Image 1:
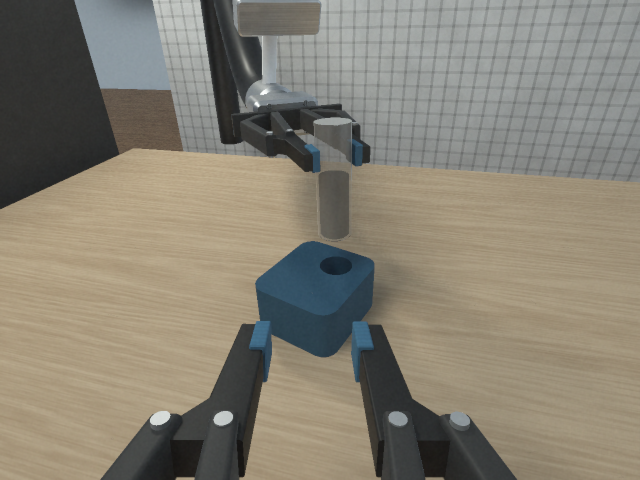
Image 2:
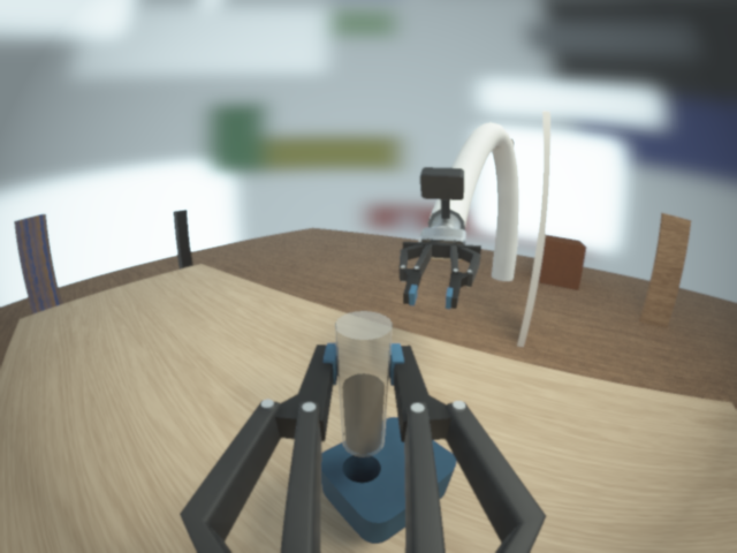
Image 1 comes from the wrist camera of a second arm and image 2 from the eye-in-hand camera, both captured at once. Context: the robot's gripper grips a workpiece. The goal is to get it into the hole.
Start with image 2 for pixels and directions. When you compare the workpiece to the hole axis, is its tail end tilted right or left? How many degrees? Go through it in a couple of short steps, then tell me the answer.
Tip at [363, 441]
50 mm back along its center line: [363, 380]
If it were straight, that would be at [363, 377]
The difference has a component of 0.3 px left
At about 2.03 px/mm, that's 0.3 / 2.03 = 0.1 mm
Its tail end leans asin(0.1 / 50) = 0° that way
Answer: 0 deg

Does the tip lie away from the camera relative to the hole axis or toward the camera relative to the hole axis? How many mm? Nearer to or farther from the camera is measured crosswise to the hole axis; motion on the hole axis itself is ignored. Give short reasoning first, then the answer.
Image 2: tip at [363, 441], hole at [361, 467]
Image 1: tip at [334, 234], hole at [335, 265]
Let g be the gap along the axis, d the offset away from image 2's camera, and s the offset to the right in image 2
s ≈ 1.1 mm
In image 2 it looks 16.4 mm out along the axis: 0.57 g + 0.82 d = 16.4
In image 1 it looks 23.1 mm out along the axis: 0.82 g - 0.53 d - 0.22 s = 23.1
Solving: g = 28.6 mm, d = 0.1 mm
Answer: Away, 0.1 mm

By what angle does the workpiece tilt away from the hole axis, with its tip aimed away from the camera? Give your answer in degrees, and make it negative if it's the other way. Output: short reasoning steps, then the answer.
Tip at [363, 441]
50 mm back along its center line: [363, 380]
If it were straight, that would be at [363, 377]
The difference has a component of 3.2 px toward the camera
At about 1.22 px/mm, that's 3.2 / 1.22 = 2.6 mm
Its tail end leans asin(2.6 / 50) = 3° that way, so its tip points away from the camera
Answer: 3
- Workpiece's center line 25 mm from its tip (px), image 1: [334, 203]
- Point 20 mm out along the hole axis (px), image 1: [336, 243]
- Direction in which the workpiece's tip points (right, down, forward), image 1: [0.04, 0.89, 0.46]
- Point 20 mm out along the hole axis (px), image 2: [361, 450]
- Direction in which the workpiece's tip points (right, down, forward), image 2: [-0.01, 0.94, 0.35]
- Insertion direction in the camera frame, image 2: [-0.01, 0.95, 0.30]
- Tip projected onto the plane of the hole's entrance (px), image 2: [363, 467]
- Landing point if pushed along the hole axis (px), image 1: [334, 265]
